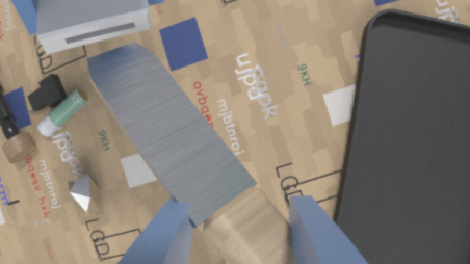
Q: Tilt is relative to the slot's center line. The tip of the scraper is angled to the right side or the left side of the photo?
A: It is angled to the left side.
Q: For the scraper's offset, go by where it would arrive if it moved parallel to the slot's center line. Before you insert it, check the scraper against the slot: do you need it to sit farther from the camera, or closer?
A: Farther
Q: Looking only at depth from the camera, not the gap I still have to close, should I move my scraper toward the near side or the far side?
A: Toward the far side.
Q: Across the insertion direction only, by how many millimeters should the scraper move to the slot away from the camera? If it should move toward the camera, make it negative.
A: +1.4 mm
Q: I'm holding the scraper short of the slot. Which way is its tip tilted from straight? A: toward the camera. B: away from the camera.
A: A
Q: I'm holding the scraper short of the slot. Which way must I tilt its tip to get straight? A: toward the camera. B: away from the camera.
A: B
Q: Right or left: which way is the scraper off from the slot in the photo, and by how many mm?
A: Right, 3.8 mm
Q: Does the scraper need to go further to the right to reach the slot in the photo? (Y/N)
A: N
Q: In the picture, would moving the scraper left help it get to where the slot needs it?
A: Yes
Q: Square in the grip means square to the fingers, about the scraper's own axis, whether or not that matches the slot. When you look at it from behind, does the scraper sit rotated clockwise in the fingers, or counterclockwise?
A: clockwise
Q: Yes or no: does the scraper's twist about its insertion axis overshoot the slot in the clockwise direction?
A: Yes
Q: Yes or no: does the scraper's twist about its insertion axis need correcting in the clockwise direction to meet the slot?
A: No
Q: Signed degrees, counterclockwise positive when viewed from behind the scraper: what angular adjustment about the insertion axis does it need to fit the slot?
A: +22
